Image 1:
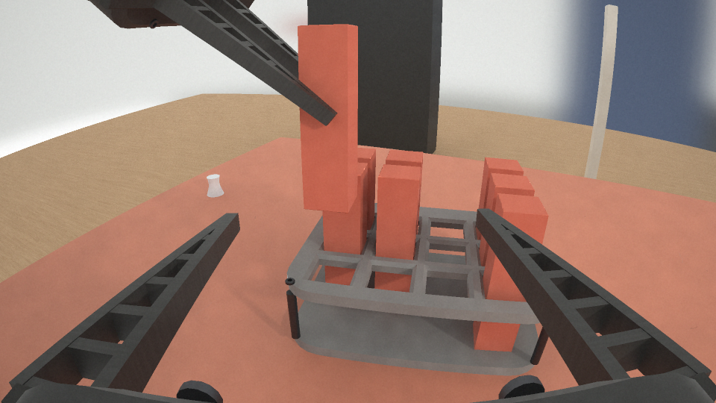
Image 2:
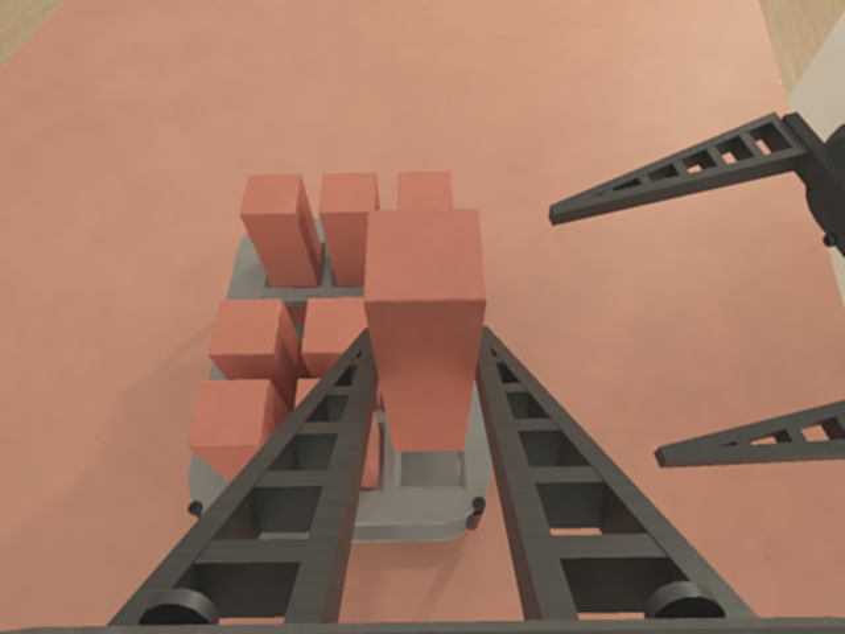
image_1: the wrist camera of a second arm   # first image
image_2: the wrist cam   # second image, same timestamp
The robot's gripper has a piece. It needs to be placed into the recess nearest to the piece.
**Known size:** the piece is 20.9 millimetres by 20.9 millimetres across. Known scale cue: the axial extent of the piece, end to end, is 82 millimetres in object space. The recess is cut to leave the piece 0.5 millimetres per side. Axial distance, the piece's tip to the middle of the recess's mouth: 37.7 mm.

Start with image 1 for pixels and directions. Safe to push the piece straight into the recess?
Yes. It's lined up and straight, so slide it straight in.
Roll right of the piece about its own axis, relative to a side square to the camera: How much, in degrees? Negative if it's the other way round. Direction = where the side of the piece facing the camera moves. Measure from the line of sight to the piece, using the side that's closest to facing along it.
-15
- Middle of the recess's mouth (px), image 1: (333, 268)
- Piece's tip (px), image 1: (331, 202)
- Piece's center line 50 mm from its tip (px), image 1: (329, 97)
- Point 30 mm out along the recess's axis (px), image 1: (331, 217)
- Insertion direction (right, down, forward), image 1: [0.00, 0.91, 0.41]
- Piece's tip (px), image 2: (428, 418)
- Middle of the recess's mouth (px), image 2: (429, 454)
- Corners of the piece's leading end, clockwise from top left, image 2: (394, 387), (460, 386), (463, 450), (393, 451)
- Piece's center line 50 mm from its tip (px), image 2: (426, 339)
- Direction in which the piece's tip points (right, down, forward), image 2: [0.02, 0.52, 0.85]
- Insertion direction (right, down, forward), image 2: [0.01, 0.52, 0.85]
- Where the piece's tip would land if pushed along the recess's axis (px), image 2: (428, 454)
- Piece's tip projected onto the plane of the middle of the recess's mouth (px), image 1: (333, 268)
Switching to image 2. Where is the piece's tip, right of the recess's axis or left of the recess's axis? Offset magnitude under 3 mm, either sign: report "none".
none
